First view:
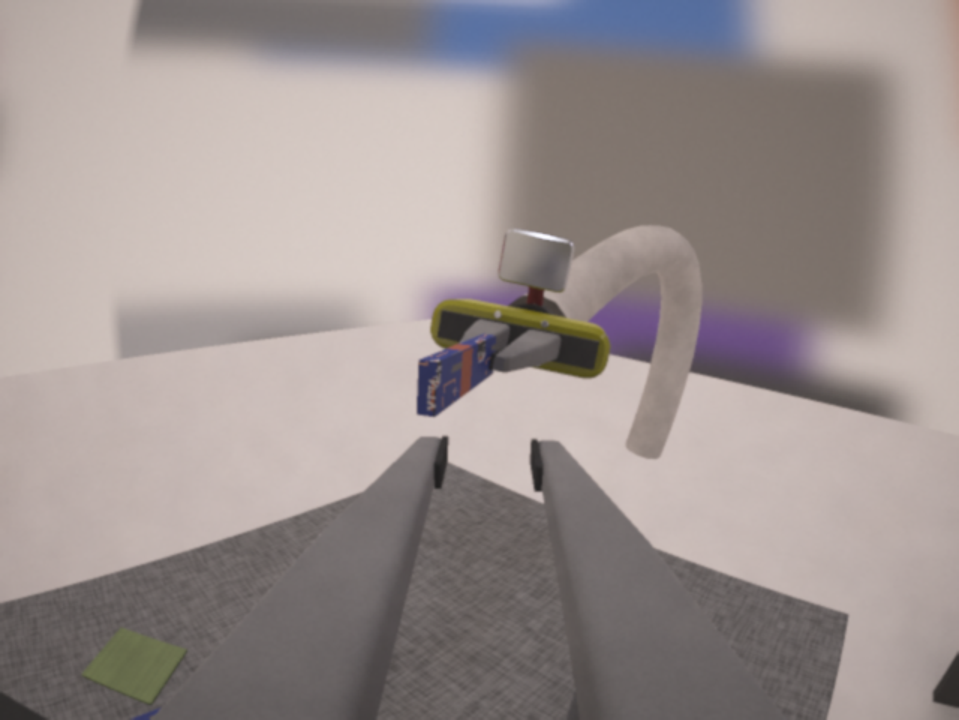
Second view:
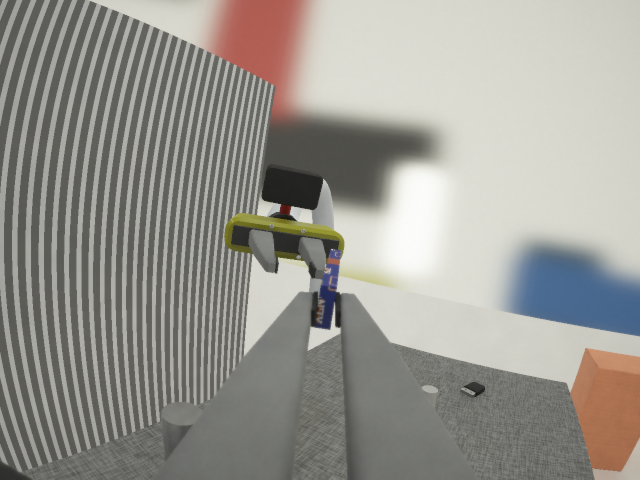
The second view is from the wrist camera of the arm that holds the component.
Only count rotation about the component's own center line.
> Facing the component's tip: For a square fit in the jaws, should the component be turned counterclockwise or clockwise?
Clockwise
